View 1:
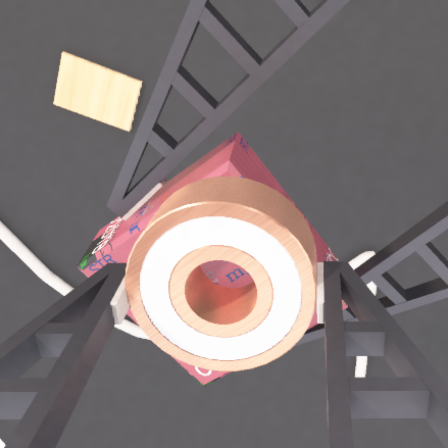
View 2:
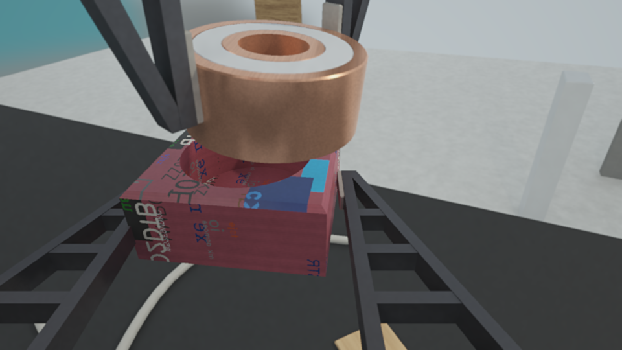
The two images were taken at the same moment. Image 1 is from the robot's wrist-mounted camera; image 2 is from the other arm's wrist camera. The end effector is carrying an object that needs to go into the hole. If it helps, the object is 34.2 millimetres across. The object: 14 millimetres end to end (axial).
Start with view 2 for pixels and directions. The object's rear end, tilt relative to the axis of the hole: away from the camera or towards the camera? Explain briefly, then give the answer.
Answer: If it were straight, the object would be seen about 68° from end-on
It's seen about 63° from end-on
Its rear end leans 68 - 63 = 5° towards the camera, so its leading end points away from the camera
Answer: Towards
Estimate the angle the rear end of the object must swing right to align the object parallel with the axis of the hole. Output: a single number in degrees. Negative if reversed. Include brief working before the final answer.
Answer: Leading end at (272, 116)
10 mm back along its center line: (273, 68)
If it were straight, that would be at (269, 66)
The difference has a component of 3.7 px right
At about 5.33 px/mm, that's 3.7 / 5.33 = 0.7 mm
Its rear end leans asin(0.7 / 10) = 4° that way, so its leading end points left
Answer: -4
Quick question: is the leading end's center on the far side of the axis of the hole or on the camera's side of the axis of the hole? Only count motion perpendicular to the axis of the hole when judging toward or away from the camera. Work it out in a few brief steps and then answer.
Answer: View 2: leading end at (272, 116), hole at (247, 152)
View 1: leading end at (231, 259), hole at (217, 288)
Let g be the gap along the axis, d the offset away from view 2's camera, and s the offset to the right in view 2
s ≈ 6.5 mm
In view 2 it looks 6.8 mm out along the axis: 0.89 g + 0.46 d - 0.02 s = 6.8
In view 1 it looks -6.3 mm out along the axis: 0.57 g + 0.76 d - 0.32 s = -6.3
Solving: g = 17.4 mm, d = -18.6 mm
Answer: Camera's side
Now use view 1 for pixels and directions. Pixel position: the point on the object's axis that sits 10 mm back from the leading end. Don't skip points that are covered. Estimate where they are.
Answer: (224, 281)
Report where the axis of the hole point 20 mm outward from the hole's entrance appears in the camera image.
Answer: (204, 340)
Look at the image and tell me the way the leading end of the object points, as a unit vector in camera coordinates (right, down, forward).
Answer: [0.01, -0.44, 0.90]
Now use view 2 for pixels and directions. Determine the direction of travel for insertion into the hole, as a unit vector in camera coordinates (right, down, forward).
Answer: [0.00, 0.85, 0.52]
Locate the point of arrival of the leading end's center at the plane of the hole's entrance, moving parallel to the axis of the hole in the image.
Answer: (276, 188)
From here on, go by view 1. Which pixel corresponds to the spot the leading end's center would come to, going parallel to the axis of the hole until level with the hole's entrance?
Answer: (240, 219)
